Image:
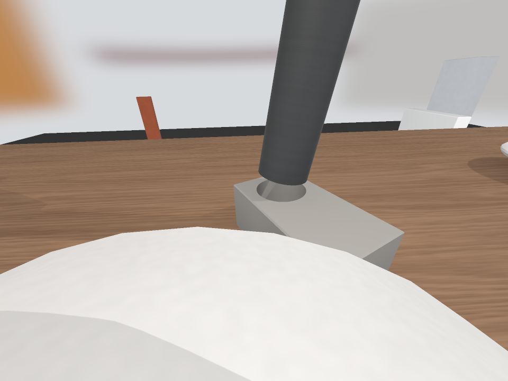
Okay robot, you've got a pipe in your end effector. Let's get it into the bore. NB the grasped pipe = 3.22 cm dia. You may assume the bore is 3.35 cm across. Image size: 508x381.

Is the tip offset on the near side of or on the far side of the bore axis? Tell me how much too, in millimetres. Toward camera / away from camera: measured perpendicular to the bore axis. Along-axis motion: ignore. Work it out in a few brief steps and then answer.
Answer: Tip at (282, 173), bore at (281, 188)
Gap along the axis ≈ 11.2 mm
Pushed straight in, it lands at (281, 188)
Its miss has a component of 0.1 px to the far side
Scale that way ≈ 0.69 px/mm
Offset = 0.1 / 0.69 = 0.1 mm
Answer: far side, 0.1 mm

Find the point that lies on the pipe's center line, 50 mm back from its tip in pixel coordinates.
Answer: (301, 89)

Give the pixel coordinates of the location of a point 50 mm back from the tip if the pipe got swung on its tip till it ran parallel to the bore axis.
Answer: (286, 88)

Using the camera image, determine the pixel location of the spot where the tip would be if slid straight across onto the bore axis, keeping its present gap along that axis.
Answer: (281, 173)
